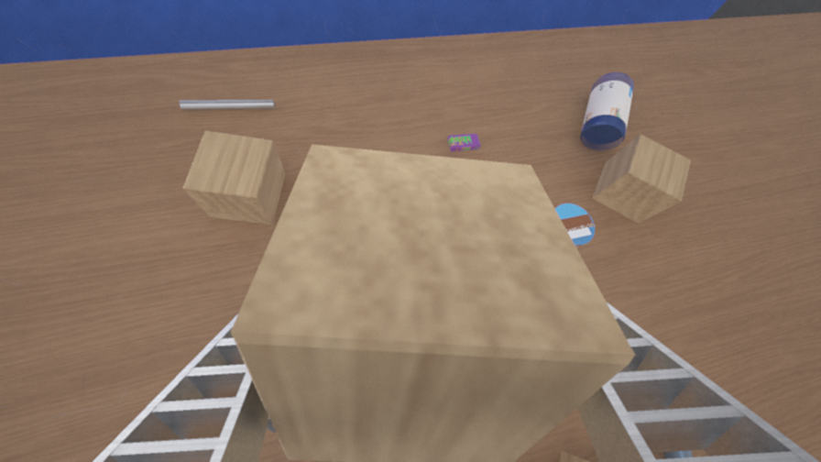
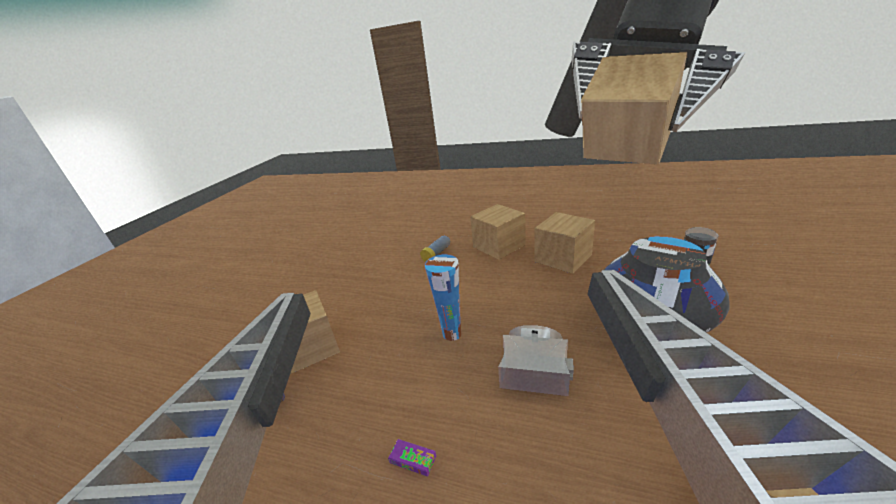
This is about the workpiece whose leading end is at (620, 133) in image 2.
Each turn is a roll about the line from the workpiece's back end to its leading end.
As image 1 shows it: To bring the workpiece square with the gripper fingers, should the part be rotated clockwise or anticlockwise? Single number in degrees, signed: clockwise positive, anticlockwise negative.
-9.6
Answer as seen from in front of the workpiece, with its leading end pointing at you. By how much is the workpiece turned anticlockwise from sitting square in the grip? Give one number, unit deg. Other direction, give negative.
9.6
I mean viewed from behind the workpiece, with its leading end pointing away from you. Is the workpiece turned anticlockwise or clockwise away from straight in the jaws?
Clockwise
